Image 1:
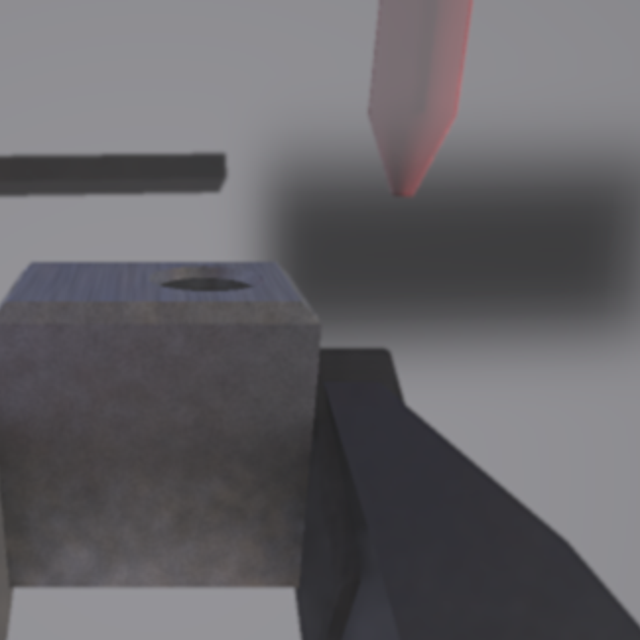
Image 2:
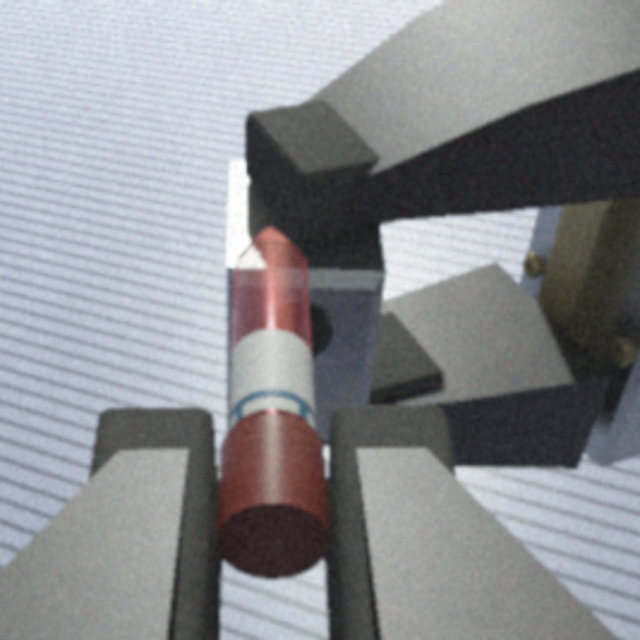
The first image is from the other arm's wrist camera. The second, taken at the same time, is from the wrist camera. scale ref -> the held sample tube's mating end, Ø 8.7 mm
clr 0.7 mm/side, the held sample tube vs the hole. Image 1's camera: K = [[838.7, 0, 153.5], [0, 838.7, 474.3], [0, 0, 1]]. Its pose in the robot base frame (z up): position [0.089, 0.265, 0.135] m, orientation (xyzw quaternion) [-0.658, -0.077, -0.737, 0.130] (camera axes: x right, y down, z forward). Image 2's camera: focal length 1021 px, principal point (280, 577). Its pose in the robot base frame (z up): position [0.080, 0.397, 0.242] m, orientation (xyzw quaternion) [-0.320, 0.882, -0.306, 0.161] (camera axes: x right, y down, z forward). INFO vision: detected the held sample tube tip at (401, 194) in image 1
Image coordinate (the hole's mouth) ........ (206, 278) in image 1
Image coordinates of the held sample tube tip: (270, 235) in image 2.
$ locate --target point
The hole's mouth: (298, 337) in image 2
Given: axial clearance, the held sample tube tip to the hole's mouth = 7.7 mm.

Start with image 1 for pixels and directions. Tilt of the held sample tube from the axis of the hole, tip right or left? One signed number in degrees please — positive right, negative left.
0
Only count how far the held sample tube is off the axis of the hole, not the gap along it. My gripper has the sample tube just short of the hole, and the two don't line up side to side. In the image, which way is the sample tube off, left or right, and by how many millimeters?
Right, 19.6 mm
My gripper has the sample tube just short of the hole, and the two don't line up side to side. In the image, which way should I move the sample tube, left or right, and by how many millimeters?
Left, 19.6 mm
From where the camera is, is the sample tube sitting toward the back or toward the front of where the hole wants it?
back
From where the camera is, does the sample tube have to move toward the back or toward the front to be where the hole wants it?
front
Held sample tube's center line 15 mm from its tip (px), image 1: (421, 34)
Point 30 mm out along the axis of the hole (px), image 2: (304, 483)
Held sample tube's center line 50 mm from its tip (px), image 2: (273, 532)
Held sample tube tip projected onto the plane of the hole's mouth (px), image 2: (270, 202)
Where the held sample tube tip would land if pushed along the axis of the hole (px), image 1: (393, 268)
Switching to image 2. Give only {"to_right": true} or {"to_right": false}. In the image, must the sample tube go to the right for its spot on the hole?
{"to_right": true}
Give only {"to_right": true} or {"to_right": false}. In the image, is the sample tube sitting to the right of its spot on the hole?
{"to_right": false}
